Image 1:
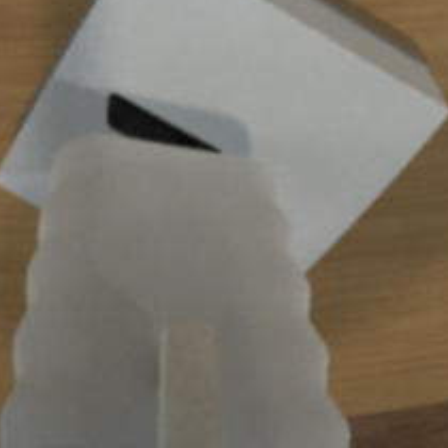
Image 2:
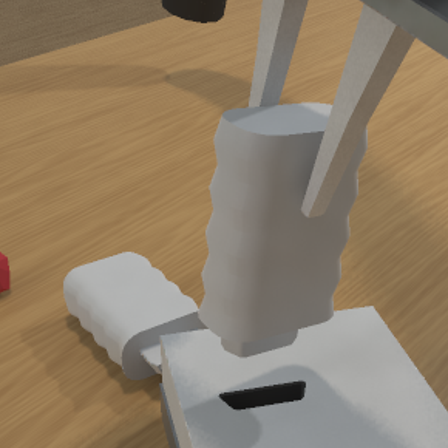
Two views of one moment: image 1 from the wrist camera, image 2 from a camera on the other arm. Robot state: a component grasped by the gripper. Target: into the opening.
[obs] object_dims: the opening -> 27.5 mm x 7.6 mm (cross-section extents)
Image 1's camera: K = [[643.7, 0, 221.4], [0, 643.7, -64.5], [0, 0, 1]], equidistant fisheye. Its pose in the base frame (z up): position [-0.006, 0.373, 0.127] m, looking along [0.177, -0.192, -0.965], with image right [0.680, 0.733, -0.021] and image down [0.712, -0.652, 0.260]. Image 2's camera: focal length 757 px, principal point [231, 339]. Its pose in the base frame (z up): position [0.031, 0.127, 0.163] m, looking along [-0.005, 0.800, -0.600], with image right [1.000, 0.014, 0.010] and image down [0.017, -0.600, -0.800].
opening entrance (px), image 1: [158, 136]
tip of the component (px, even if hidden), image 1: [164, 159]
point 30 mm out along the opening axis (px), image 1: [141, 222]
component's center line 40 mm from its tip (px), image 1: [168, 312]
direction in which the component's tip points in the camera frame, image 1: [-0.09, -0.28, 0.96]
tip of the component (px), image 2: [262, 345]
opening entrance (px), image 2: [265, 395]
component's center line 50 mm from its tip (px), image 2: [284, 193]
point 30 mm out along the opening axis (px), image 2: [269, 318]
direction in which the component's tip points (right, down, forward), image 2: [-0.10, 0.83, 0.54]
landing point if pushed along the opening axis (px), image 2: [260, 384]
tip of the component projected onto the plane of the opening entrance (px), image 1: [171, 118]
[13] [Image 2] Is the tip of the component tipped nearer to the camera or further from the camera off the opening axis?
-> nearer
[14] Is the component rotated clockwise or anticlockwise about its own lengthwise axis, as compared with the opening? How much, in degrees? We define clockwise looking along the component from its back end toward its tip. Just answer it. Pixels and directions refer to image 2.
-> anticlockwise, 18°
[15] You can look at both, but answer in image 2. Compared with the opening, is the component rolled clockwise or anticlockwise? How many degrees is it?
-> anticlockwise, 18°
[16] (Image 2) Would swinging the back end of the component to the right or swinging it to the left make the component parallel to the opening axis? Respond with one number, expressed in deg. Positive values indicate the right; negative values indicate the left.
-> -5
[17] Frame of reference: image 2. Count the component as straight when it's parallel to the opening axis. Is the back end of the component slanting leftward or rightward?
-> It slants rightward.
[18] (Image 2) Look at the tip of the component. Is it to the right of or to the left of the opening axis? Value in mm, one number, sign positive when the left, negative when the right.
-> 1.7
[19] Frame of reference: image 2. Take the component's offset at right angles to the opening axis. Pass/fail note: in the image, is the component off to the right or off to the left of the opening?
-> Off to the left
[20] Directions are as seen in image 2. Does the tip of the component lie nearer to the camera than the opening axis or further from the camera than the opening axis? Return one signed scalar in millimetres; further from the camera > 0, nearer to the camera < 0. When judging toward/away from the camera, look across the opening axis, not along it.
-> 5.3
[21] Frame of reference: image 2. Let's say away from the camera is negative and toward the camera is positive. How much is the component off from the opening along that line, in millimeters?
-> -5.3 mm
